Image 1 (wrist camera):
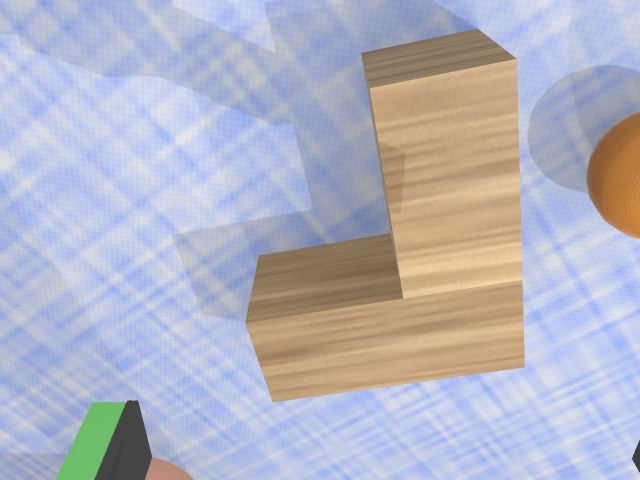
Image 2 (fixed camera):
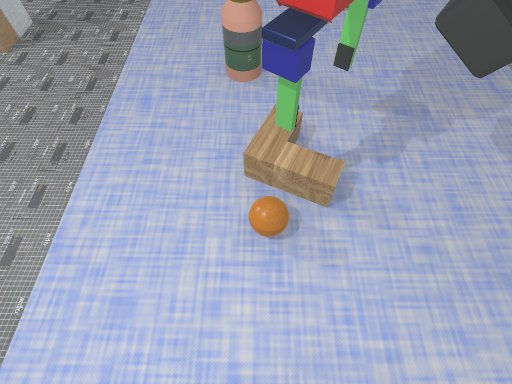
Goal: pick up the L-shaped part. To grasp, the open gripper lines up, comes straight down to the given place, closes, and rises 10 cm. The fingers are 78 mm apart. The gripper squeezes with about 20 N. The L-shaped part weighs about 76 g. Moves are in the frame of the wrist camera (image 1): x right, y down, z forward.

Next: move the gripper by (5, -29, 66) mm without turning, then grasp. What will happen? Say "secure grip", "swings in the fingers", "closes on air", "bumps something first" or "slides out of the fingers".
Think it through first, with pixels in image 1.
Open fingertips: (239, 241) and (522, 240)
Their height above the table: 16 mm
Way in: clear.
The fingers overlap it by 17 mm from their tips.
Width at the pads: 31 mm
Once gripped, the pads press on it about 5° from head-on.
Weight: about 76 g
Center of mass: (405, 250), 12 mm horizontally from the middle of where it's gripped
The pads can hold that.
Answer: secure grip
